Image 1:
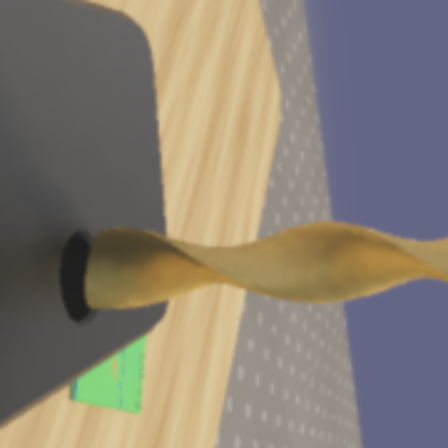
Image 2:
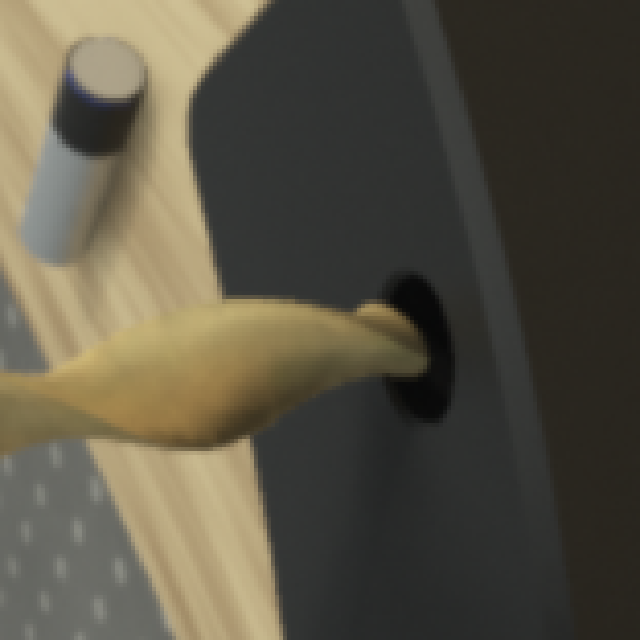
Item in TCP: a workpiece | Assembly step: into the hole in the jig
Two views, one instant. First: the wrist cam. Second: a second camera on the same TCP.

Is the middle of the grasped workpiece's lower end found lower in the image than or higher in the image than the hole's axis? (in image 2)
higher
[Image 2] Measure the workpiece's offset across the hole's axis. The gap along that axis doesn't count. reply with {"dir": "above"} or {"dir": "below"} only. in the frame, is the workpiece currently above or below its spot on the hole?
{"dir": "above"}
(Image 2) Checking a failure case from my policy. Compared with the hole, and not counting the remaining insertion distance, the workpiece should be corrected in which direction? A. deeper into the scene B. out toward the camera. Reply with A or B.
B
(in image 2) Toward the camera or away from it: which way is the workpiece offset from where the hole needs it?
Away
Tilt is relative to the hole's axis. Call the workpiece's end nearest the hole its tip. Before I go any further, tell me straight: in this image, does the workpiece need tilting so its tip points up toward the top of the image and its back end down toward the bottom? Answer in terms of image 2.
No
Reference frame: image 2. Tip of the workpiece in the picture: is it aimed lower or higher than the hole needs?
higher
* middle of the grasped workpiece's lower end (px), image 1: (96, 268)
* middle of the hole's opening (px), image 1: (82, 277)
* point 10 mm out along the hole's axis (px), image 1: (163, 273)
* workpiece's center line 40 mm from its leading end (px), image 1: (412, 260)
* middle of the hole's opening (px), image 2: (413, 350)
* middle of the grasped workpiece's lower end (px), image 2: (391, 339)
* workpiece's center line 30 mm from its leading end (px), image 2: (32, 411)
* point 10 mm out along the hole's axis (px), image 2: (300, 369)
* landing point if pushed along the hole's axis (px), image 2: (404, 336)
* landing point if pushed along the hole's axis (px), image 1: (86, 268)
